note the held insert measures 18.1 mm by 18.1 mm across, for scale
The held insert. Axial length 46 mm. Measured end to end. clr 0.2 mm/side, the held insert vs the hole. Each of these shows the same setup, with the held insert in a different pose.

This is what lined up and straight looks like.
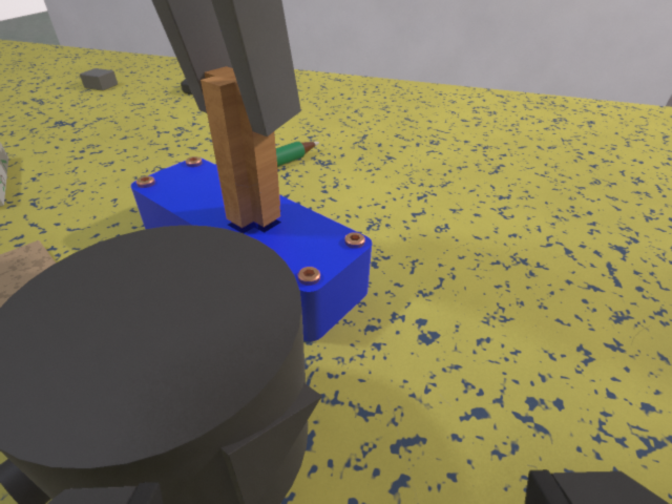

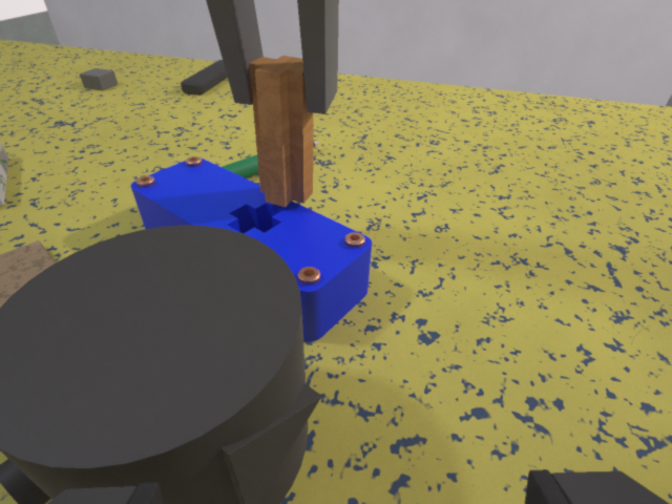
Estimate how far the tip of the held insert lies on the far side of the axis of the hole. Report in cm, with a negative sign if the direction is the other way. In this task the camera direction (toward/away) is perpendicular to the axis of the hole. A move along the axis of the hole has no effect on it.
1.2
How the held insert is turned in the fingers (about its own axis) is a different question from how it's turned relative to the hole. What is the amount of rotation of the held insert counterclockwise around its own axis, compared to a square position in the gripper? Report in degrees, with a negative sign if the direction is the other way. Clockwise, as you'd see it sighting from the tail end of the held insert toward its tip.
-7
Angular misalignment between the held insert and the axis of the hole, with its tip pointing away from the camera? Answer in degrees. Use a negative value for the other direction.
2
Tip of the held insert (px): (286, 192)
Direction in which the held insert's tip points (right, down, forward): [-0.05, 0.76, 0.65]

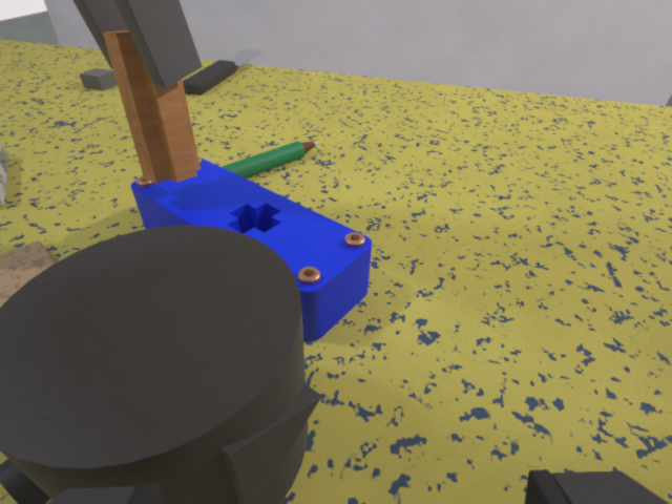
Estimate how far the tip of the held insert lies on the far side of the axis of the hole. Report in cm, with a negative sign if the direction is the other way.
2.2
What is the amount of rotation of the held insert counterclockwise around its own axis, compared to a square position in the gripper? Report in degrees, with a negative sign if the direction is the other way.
0
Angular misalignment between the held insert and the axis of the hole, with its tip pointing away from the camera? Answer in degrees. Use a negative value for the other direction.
-9
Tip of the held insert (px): (173, 173)
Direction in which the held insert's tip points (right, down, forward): [0.03, 0.86, 0.51]

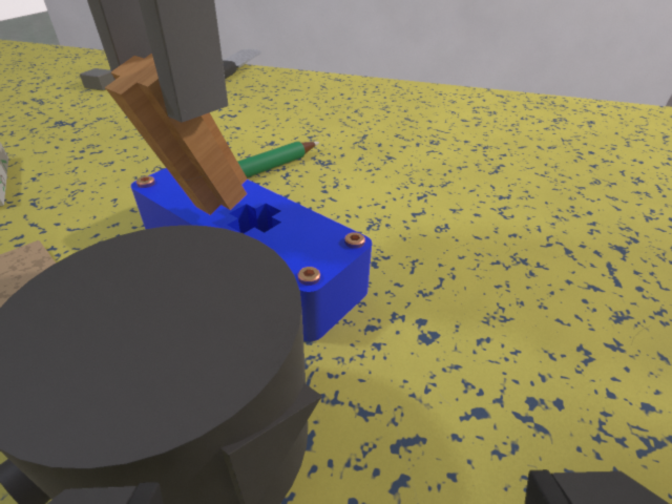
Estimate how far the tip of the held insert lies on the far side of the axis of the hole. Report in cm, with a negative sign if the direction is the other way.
0.3
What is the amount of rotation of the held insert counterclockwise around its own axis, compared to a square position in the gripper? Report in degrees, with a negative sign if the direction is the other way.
0
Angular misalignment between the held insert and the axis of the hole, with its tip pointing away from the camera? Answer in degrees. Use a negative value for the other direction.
11
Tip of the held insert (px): (221, 193)
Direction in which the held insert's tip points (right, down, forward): [0.22, 0.56, 0.80]

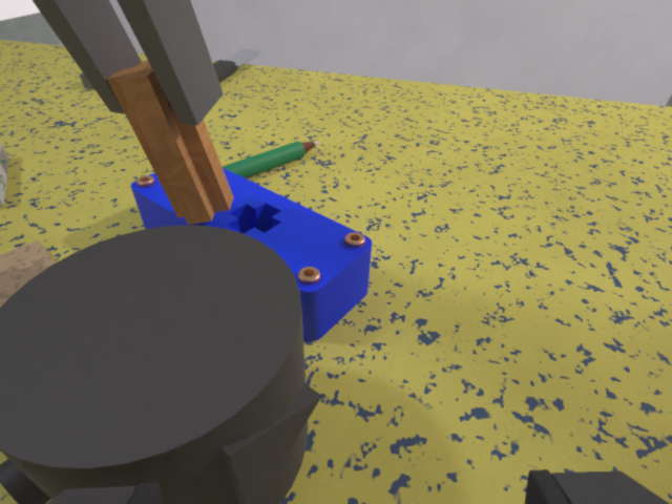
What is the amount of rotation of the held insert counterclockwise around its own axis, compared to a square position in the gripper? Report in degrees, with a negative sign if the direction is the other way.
22
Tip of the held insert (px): (206, 207)
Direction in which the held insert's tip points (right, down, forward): [0.16, 0.75, 0.64]

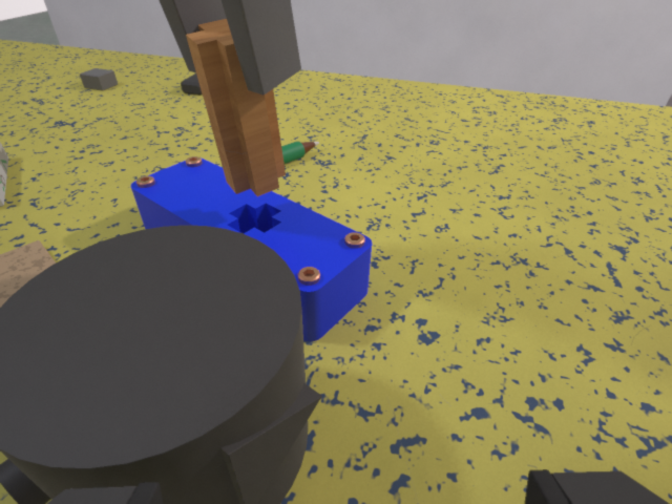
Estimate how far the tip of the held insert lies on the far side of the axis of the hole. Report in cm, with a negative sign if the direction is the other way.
0.1
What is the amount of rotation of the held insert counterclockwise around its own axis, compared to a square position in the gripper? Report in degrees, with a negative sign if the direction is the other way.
-18
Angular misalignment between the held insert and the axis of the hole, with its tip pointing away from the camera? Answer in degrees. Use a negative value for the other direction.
7
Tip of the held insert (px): (256, 178)
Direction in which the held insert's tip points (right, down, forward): [0.02, 0.68, 0.73]

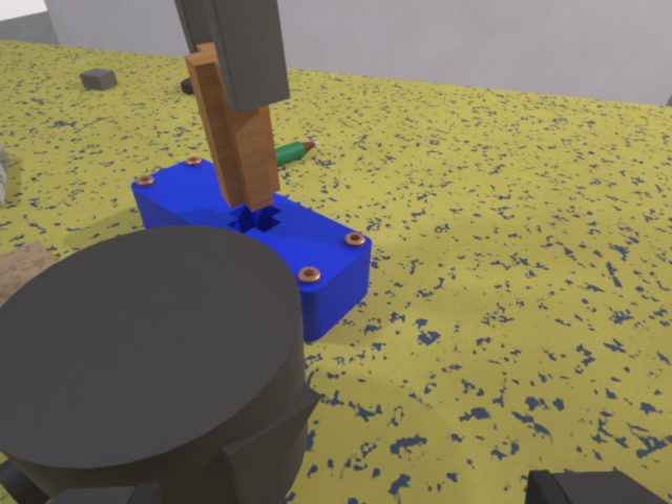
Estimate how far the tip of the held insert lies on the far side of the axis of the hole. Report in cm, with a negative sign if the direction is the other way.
0.0
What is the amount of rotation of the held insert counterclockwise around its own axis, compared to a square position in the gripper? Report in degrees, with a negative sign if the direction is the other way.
-1
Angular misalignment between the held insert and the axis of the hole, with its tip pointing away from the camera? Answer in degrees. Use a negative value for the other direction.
7
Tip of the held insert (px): (251, 193)
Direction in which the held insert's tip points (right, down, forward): [0.00, 0.68, 0.73]

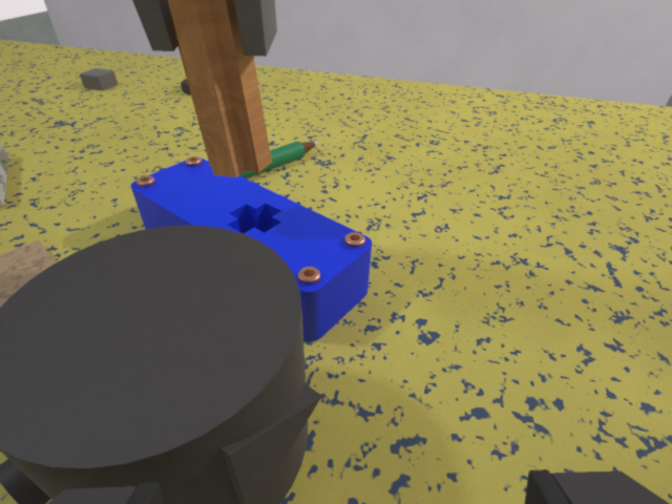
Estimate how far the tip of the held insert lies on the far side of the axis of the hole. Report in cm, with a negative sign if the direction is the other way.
-0.2
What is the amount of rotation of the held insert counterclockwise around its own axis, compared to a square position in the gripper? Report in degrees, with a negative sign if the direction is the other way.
-16
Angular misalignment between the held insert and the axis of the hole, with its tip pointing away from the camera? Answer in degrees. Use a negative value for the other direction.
-5
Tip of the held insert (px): (241, 164)
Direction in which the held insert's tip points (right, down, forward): [0.07, 0.81, 0.58]
